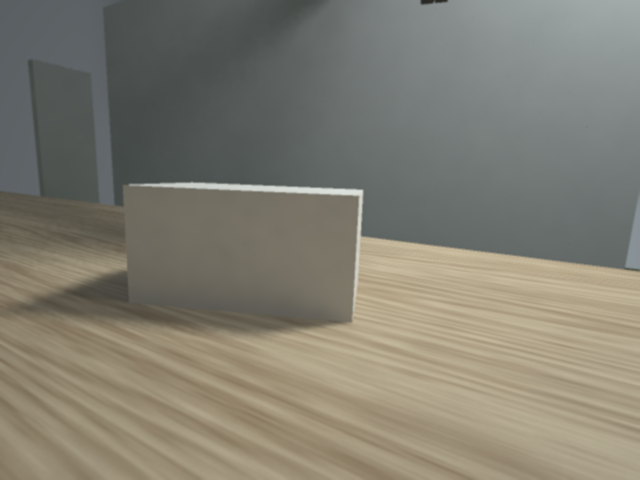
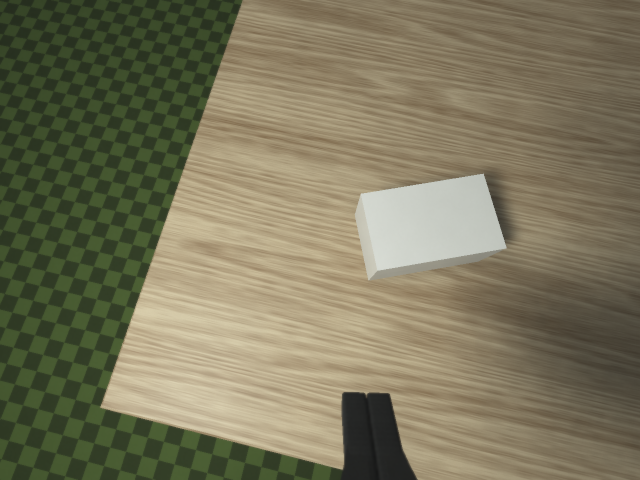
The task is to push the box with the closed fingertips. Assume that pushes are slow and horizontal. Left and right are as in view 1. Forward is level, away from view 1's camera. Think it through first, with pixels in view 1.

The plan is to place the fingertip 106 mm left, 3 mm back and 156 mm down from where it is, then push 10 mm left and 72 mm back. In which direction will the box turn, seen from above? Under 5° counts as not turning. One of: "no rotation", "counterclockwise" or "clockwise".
Center of mass: (258, 240)
Path: (260, 238) to (217, 262)
Looking along the push, its line passes 21 mm right of the center of mass.
Pushing on the right turns it counterclockwise.
Answer: counterclockwise
